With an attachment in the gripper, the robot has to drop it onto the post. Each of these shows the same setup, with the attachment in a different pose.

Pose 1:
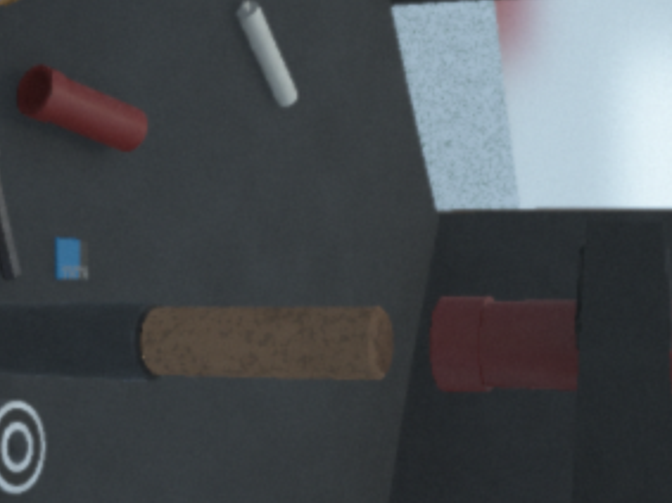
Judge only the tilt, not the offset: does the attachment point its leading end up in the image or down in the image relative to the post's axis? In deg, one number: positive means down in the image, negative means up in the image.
-1

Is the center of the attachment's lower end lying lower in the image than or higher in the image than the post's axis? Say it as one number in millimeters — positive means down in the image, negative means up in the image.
0

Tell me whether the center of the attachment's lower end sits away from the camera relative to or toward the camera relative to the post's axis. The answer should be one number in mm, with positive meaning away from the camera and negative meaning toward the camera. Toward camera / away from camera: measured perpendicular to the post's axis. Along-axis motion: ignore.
10

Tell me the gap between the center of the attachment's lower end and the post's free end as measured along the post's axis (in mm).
9 mm

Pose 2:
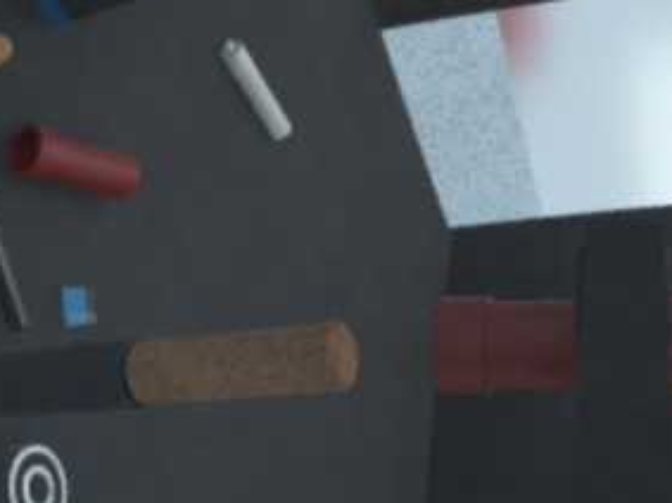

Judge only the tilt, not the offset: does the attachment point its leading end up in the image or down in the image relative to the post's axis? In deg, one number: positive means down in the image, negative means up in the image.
-5

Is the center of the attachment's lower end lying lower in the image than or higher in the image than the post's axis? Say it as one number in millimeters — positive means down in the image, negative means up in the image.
0

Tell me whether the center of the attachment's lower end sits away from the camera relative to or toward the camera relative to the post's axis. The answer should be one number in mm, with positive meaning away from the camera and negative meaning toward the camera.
3

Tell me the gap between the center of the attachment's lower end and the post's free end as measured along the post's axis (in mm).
19 mm

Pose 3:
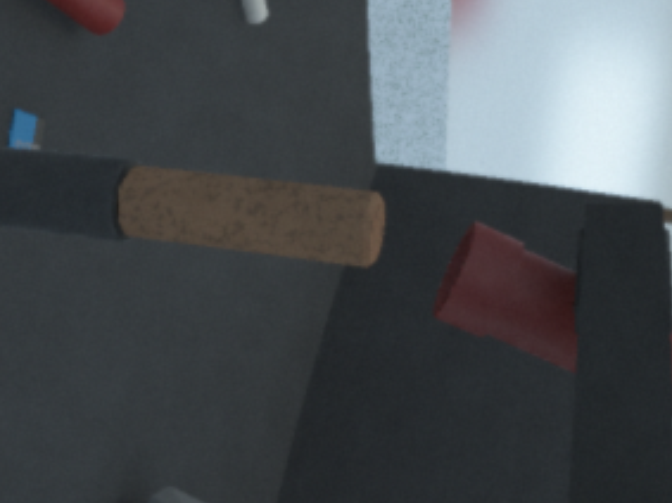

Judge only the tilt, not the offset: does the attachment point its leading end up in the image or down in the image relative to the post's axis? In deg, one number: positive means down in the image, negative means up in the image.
-16

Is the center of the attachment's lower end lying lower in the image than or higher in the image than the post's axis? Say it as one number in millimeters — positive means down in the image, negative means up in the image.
5

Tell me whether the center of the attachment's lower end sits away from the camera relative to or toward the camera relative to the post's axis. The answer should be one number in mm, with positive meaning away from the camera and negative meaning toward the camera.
0

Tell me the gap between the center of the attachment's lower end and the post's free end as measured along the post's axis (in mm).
14 mm

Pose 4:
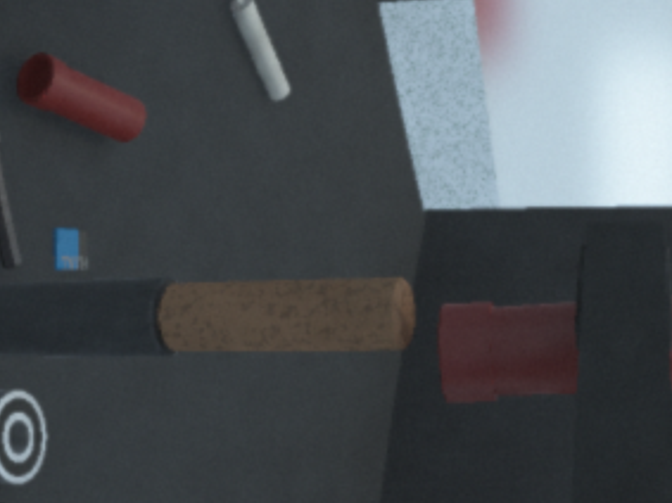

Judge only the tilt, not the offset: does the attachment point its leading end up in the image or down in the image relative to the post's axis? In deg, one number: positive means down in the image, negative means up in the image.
2

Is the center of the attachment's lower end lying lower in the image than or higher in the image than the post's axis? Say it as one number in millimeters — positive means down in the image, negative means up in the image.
7

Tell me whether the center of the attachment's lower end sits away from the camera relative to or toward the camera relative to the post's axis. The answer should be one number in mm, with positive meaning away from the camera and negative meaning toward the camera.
3

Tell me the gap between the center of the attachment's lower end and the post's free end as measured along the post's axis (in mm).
6 mm

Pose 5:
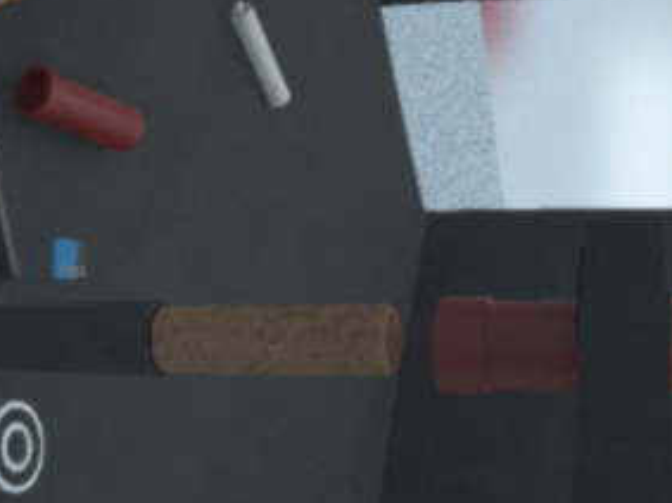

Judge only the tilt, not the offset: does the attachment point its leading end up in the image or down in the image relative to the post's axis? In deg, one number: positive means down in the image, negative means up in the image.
0

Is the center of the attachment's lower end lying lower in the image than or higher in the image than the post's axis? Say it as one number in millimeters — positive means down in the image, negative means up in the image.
1

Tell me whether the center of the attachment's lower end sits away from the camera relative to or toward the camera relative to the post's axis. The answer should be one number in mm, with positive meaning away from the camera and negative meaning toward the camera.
5

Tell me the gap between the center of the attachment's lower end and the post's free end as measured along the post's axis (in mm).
8 mm

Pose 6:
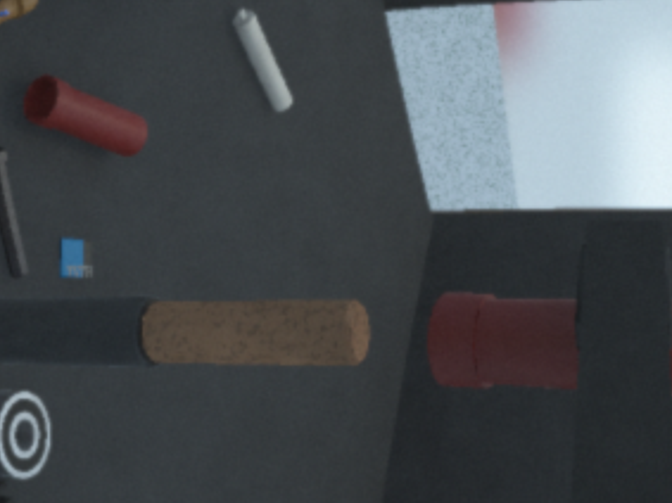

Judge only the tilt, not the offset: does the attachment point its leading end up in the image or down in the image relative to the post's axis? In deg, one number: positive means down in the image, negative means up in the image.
-2

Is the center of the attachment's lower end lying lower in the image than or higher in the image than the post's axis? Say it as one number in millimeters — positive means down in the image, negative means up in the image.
1

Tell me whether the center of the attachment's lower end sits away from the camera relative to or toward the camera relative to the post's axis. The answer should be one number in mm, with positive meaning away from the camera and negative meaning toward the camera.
-1

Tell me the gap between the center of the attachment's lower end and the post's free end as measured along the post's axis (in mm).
18 mm

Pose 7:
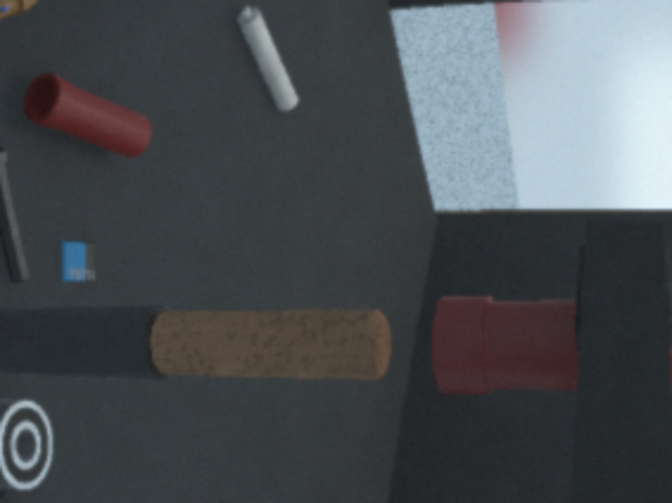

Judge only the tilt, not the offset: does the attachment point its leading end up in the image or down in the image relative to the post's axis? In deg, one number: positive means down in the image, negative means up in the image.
0

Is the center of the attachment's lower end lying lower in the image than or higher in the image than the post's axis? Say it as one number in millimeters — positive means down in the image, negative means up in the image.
0

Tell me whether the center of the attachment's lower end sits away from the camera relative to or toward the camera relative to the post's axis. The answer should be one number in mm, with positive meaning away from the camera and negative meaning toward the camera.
0

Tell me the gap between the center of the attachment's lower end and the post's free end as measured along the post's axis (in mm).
12 mm

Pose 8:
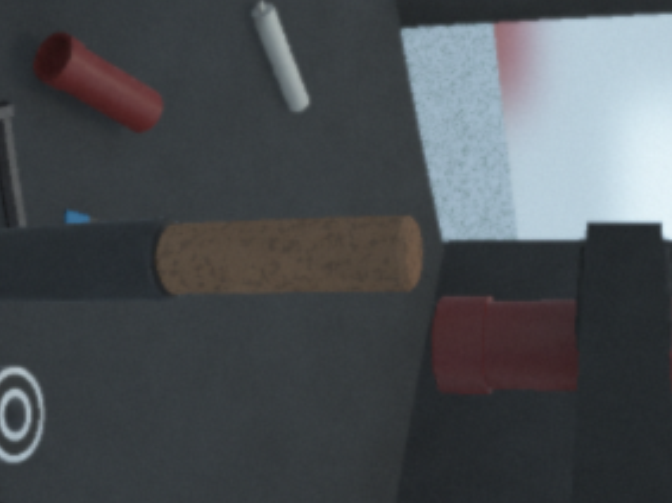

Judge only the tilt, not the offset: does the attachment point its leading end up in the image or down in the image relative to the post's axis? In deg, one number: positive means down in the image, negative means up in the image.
0

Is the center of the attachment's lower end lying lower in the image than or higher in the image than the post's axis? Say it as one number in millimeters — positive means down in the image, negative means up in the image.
17

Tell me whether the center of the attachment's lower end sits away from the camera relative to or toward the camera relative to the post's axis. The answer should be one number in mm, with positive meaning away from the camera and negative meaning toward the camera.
12

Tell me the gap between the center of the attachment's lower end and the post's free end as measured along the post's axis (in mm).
2 mm
